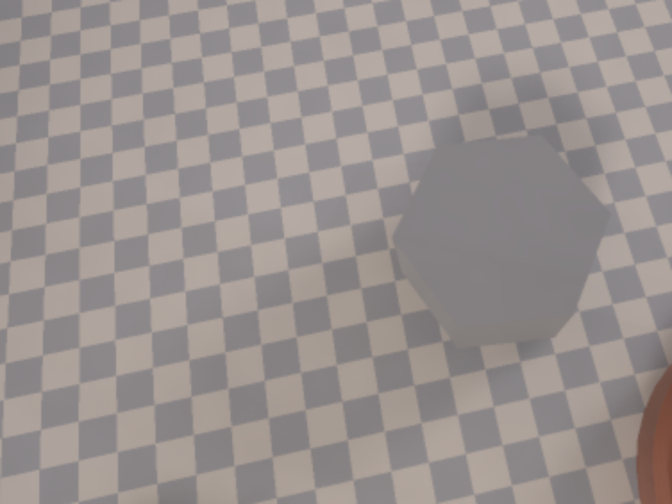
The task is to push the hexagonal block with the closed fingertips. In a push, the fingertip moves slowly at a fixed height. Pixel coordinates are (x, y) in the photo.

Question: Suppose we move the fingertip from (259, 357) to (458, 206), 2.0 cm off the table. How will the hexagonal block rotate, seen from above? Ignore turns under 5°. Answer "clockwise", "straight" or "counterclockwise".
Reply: clockwise

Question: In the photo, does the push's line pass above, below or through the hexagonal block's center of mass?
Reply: Above it

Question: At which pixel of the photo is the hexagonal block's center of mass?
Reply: (498, 245)

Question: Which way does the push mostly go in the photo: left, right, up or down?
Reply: right
